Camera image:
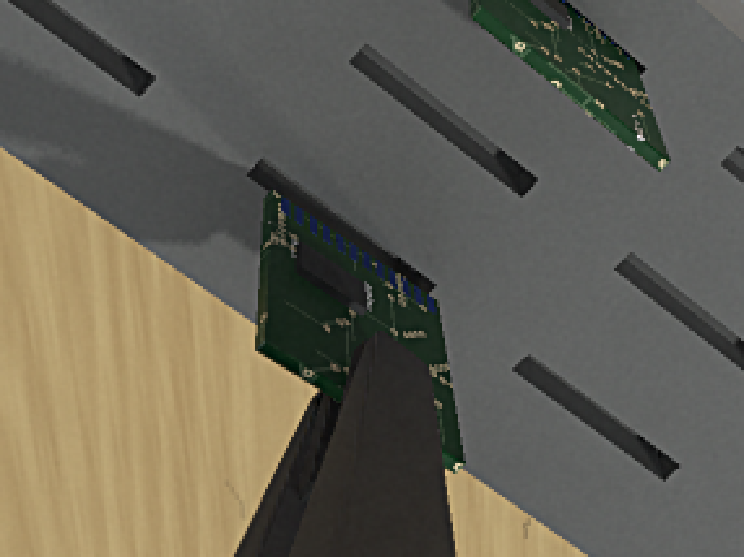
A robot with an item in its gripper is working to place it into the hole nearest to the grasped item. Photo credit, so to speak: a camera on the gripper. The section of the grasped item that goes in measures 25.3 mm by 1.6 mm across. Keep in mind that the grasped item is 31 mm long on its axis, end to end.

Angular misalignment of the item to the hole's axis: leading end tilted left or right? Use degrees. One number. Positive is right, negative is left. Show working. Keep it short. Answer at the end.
Leading end at [352, 250]
10 mm back along its center line: [355, 295]
If it were straight, that would be at [347, 294]
The difference has a component of 8.8 px right
At about 8.95 px/mm, that's 8.8 / 8.95 = 1.0 mm
Its rear end leans asin(1.0 / 10) = 6° that way, so its leading end points left
So: -6
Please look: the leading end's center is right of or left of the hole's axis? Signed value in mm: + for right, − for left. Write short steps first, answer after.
Leading end at [352, 250], hole at [343, 231]
Gap along the axis ≈ 2.2 mm
Pushed straight in, it lands at [354, 241]
Its miss has a component of 12.0 px right
Scale that way ≈ 8.34 px/mm
Offset = 12.0 / 8.34 = 1.4 mm
So: 1.4
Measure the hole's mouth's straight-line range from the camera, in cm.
16.6 cm
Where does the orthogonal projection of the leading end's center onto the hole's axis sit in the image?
[342, 240]
